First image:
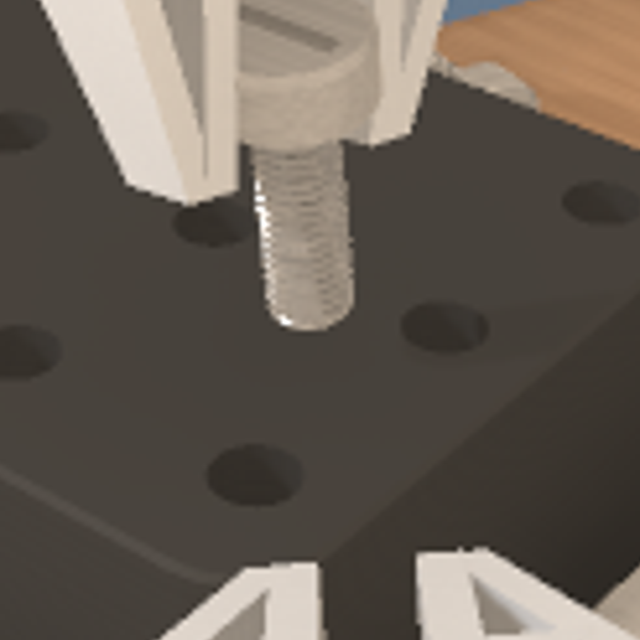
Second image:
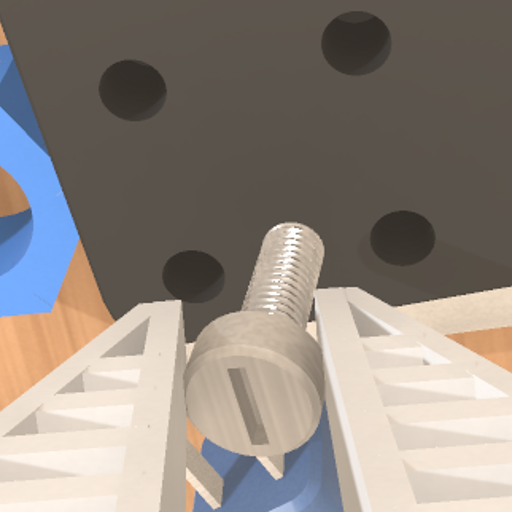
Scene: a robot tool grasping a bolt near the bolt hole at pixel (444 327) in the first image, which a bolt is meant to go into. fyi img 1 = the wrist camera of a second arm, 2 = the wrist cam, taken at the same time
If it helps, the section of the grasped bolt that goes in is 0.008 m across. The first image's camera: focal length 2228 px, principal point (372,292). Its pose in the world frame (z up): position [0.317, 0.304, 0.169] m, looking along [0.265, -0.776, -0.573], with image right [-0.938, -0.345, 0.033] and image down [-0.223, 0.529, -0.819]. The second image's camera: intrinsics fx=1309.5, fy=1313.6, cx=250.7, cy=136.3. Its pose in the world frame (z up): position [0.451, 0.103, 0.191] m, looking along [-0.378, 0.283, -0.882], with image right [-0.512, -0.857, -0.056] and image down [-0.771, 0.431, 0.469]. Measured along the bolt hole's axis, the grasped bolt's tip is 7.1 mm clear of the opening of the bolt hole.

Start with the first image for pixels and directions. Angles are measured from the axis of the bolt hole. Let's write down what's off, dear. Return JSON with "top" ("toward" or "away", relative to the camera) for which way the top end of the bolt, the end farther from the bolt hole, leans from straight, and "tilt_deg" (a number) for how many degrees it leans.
{"top": "toward", "tilt_deg": 6}

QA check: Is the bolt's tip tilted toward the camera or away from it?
The tip is tilted 6° away from the camera.

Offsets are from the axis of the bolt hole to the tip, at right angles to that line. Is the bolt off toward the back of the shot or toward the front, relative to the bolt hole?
Toward the front

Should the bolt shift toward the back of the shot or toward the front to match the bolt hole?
Toward the back

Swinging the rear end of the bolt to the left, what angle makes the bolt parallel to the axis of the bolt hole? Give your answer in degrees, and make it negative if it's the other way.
-5

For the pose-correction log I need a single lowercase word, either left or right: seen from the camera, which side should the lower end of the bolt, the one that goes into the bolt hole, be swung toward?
left
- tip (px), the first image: (311,303)
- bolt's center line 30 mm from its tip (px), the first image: (285,28)
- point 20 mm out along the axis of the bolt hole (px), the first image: (456,147)
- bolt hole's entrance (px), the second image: (402,238)
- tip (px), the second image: (293,247)
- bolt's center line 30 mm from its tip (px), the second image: (248,406)
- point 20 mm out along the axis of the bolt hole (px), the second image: (410,331)
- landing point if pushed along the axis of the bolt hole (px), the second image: (295,217)
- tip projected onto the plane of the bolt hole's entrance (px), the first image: (309,365)
